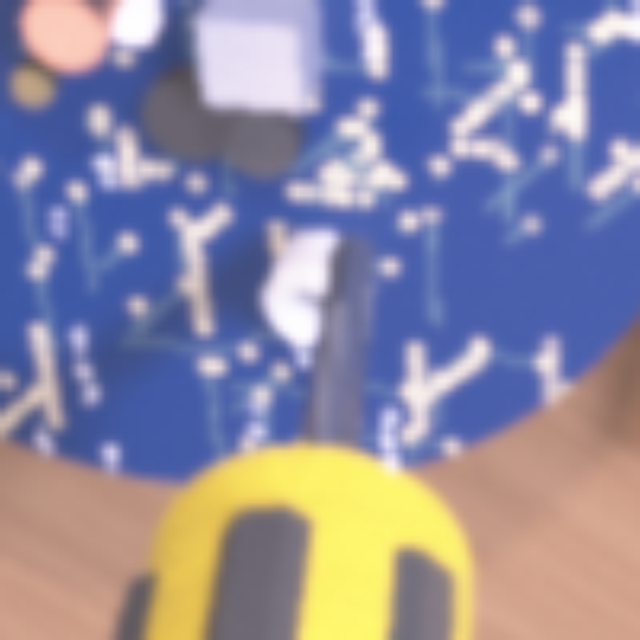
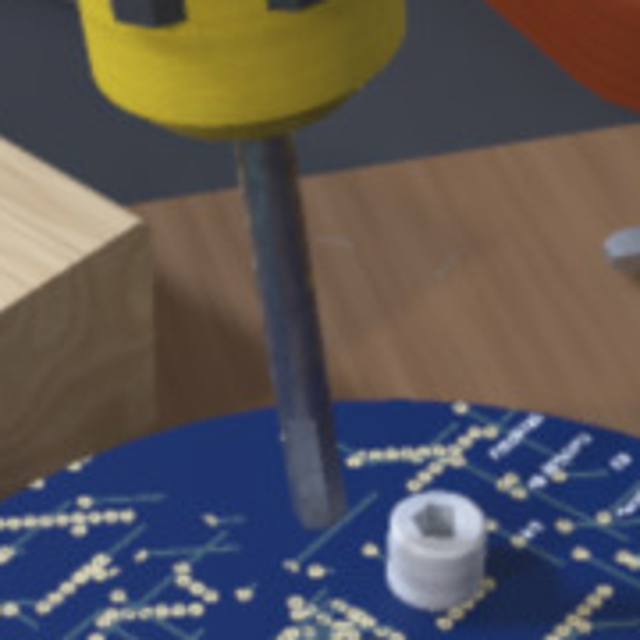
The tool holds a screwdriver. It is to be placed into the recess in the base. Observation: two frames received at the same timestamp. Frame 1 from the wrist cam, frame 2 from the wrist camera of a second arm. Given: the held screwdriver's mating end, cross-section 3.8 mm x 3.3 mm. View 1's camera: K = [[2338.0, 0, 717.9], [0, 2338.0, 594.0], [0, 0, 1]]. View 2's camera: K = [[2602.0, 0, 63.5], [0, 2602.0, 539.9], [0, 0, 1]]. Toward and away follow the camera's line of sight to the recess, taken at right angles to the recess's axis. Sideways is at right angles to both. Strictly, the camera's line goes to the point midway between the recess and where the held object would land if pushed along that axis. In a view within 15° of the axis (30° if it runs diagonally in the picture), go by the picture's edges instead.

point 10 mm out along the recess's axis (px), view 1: [277, 384]
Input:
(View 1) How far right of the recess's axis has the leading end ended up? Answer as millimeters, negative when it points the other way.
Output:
1.5
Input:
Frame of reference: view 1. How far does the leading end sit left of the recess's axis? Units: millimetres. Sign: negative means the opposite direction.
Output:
-1.5
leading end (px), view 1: [352, 252]
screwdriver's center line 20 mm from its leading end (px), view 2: [285, 284]
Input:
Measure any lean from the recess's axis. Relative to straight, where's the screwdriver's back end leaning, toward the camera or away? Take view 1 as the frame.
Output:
It's leaning toward the camera.
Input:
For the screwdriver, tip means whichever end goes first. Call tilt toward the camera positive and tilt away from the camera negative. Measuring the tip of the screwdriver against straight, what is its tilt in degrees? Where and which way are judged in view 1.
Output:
-5.3°
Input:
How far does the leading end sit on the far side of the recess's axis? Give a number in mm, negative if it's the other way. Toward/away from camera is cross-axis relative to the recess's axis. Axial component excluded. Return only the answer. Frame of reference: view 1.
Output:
-9.1
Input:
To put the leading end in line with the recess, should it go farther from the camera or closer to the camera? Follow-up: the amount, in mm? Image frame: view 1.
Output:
9.1 mm farther
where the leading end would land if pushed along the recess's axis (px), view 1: [362, 227]
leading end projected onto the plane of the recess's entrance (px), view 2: [319, 550]
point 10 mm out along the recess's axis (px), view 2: [447, 417]
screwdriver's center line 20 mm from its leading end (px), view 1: [333, 406]
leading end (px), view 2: [321, 515]
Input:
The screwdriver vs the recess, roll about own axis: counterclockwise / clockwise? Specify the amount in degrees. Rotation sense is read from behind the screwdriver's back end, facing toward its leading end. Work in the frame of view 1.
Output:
0.4 degrees counterclockwise
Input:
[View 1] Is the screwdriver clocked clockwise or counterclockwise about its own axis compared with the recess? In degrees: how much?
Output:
0.4 degrees counterclockwise
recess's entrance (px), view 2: [439, 521]
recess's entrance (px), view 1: [308, 309]
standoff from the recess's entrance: 3.5 mm
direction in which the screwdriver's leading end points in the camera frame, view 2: [0.18, 0.76, 0.63]
